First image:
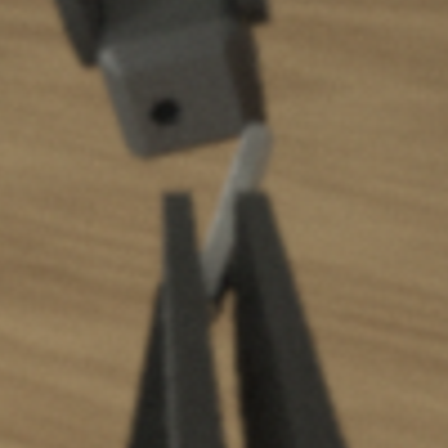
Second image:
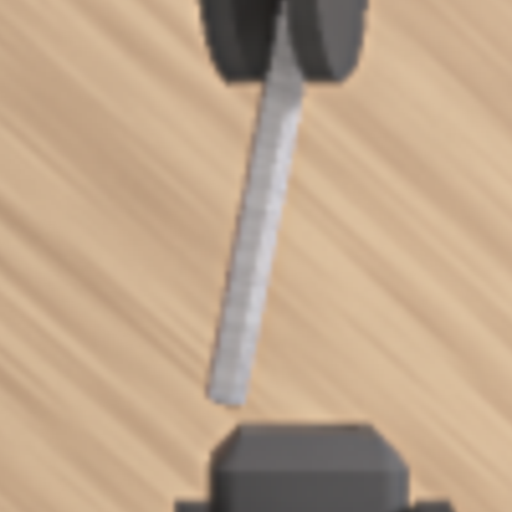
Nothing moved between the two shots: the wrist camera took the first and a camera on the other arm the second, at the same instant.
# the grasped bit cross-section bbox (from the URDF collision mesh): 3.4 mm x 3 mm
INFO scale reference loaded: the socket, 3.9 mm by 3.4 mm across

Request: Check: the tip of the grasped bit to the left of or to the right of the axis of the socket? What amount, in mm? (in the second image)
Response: Left, 8.6 mm

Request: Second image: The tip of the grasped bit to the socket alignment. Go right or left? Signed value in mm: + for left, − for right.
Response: -8.6

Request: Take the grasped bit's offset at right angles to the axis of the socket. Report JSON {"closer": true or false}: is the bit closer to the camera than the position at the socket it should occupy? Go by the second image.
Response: {"closer": false}

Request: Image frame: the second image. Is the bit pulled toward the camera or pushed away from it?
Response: pushed

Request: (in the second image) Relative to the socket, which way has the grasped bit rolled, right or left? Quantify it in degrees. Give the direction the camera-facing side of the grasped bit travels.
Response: Hard to tell from this view: probably between 29 degrees left and 8 degrees right. A closer look or another angle would help.

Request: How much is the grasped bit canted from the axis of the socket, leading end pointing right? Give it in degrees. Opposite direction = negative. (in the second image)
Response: -10

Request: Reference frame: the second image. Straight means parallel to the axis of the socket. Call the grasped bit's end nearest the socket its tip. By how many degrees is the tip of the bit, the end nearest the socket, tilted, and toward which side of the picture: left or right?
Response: 10° to the left

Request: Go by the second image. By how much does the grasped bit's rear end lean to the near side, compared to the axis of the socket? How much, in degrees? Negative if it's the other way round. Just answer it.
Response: 9
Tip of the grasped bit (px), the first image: (259, 136)
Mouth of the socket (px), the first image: (166, 113)
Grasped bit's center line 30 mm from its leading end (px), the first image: (210, 287)
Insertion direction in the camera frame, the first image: [0.01, -0.54, 0.84]
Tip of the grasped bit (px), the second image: (224, 401)
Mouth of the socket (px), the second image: (333, 428)
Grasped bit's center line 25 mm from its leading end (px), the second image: (281, 91)
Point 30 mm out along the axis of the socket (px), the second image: (337, 37)
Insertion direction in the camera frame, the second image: [0.00, 1.00, 0.10]
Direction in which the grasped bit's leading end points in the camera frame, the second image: [-0.17, 0.95, 0.26]
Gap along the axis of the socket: 1.7 mm
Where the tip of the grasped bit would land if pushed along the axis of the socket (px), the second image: (224, 422)
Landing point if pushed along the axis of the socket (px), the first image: (258, 127)

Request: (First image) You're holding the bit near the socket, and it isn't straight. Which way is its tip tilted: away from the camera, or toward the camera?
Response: away

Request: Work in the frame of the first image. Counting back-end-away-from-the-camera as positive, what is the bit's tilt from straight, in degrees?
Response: -8 degrees
